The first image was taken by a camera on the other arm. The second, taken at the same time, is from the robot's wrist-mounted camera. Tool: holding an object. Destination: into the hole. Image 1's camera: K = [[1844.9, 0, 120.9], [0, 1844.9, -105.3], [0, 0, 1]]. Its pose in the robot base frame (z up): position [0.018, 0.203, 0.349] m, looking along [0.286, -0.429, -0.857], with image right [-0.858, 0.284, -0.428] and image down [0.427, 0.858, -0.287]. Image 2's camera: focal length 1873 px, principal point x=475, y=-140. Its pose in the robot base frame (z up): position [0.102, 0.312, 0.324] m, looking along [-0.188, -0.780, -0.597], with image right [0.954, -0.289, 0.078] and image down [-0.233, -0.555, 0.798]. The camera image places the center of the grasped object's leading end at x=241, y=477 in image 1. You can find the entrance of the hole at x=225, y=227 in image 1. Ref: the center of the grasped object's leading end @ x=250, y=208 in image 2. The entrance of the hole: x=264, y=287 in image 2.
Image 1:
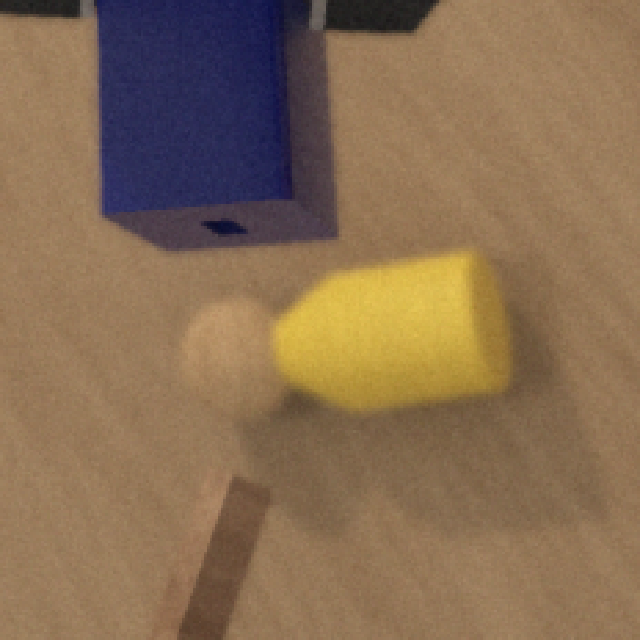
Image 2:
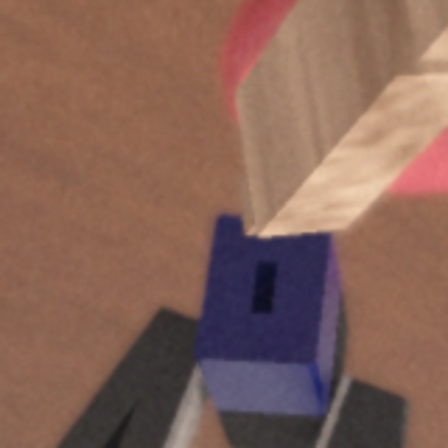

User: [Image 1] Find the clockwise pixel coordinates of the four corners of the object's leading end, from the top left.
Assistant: x=208, y=464, x=233, y=473, x=274, y=490, x=250, y=481
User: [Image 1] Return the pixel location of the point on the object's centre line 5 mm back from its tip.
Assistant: x=207, y=576
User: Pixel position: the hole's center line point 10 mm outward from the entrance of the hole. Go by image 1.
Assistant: x=234, y=427
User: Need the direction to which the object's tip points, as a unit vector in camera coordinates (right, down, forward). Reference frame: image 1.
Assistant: [0.35, -0.89, 0.27]
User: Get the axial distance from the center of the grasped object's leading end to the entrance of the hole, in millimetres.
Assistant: 12.4
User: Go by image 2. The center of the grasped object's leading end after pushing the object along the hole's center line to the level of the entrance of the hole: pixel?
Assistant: x=266, y=273
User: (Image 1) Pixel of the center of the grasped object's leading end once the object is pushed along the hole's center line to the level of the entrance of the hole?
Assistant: x=230, y=231
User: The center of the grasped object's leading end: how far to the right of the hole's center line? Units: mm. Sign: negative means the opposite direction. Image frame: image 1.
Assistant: 0.3
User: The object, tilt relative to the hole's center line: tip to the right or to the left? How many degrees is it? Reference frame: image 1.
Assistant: 22.4° right
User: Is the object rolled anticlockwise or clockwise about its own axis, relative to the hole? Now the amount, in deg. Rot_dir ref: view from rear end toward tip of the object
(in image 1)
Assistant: 16.9° anticlockwise
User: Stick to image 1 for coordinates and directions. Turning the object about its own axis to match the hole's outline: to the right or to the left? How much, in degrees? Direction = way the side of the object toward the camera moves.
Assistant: 16.9° right
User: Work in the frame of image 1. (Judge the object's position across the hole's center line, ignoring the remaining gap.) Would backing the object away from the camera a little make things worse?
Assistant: Yes
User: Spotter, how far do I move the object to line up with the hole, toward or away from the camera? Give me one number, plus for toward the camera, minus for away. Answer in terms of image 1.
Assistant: +1.2 mm
